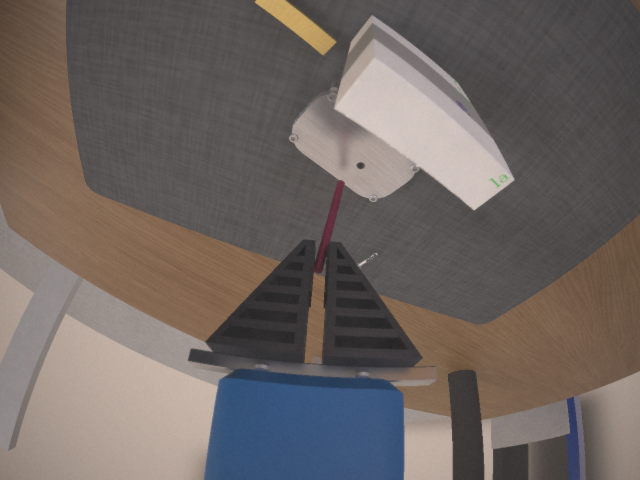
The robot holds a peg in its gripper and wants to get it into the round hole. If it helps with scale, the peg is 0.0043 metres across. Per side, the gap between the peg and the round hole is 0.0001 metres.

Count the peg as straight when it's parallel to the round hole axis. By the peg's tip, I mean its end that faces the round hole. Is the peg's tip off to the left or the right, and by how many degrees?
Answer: The right, 4°
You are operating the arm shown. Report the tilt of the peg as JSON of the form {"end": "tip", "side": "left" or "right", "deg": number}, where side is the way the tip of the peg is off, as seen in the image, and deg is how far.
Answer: {"end": "tip", "side": "right", "deg": 4}
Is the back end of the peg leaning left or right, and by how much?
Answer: Left, 4°
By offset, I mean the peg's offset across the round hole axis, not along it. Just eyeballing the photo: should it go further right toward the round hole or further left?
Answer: It should go further right.
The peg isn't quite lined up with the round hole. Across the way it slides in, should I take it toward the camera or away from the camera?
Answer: toward
